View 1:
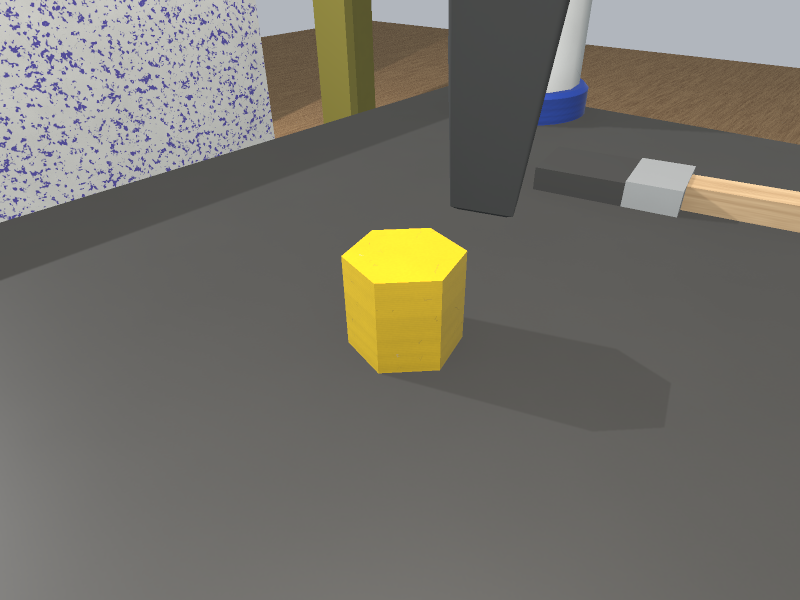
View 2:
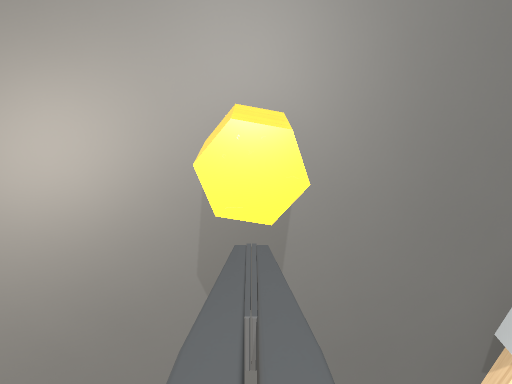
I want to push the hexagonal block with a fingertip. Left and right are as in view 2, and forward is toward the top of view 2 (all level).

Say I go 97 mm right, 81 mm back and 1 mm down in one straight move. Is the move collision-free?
Yes
